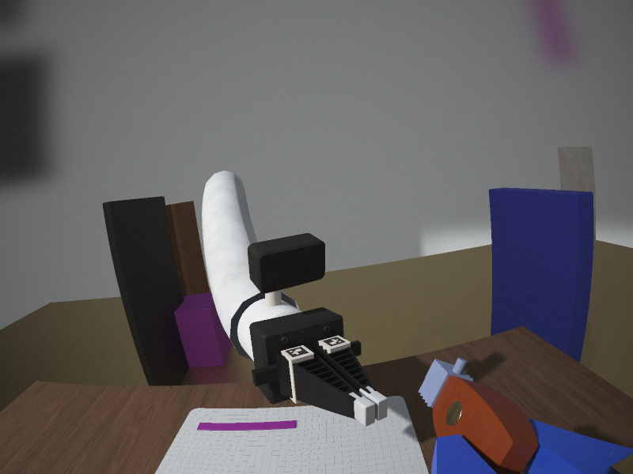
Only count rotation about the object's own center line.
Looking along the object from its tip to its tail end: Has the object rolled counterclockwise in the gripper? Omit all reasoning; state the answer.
Yes
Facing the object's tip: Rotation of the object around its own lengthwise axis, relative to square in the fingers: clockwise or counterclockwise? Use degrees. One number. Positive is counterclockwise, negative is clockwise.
22
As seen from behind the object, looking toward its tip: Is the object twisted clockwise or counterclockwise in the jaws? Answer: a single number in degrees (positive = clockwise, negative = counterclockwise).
22
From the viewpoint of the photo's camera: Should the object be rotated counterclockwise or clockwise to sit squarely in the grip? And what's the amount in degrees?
22° counterclockwise
